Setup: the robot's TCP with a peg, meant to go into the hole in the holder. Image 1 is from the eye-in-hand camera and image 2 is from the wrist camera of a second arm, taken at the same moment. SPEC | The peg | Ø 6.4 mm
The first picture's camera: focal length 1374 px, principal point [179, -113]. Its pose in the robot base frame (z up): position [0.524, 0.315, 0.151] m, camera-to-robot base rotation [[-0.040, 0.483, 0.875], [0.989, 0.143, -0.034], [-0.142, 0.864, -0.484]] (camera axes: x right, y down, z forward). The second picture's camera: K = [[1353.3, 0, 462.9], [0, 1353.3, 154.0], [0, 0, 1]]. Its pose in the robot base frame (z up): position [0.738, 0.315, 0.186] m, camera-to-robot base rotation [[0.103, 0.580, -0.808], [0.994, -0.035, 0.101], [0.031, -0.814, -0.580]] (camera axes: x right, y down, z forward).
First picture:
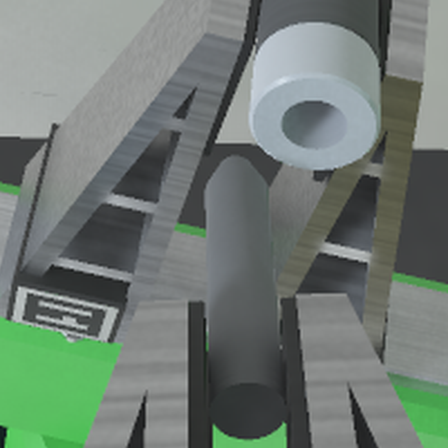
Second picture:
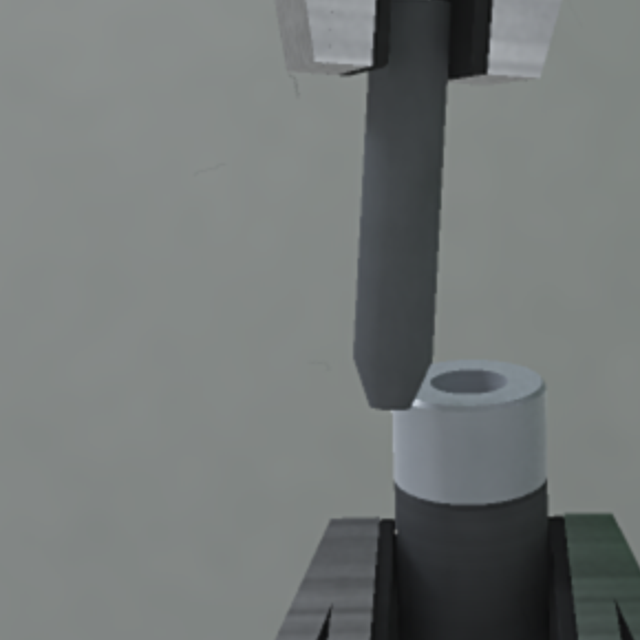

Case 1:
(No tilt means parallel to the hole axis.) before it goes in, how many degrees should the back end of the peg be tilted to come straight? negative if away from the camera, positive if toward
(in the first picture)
-8°
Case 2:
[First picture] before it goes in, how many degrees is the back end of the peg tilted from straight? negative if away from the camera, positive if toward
+8°
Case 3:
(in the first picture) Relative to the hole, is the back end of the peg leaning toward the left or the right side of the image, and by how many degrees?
Toward the right side, 6 degrees
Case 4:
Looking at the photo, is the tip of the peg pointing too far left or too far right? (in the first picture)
It's pointing too far left.
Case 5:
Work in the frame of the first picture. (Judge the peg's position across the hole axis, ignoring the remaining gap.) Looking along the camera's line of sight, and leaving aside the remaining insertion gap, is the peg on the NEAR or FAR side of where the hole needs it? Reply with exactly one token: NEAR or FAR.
FAR
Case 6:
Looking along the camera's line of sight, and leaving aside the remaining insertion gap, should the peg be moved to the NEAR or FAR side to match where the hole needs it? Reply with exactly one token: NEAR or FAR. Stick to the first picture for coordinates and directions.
NEAR
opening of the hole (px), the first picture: [314, 125]
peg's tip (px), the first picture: [235, 169]
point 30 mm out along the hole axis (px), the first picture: [304, 375]
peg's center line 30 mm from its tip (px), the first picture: [247, 389]
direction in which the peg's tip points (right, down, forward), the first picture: [0.00, -0.43, 0.90]
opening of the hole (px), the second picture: [469, 381]
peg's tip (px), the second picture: [390, 406]
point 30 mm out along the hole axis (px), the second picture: [462, 30]
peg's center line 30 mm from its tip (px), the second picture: [410, 31]
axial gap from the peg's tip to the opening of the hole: 0.6 mm
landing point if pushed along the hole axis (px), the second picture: [390, 413]
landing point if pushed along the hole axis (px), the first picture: [235, 164]
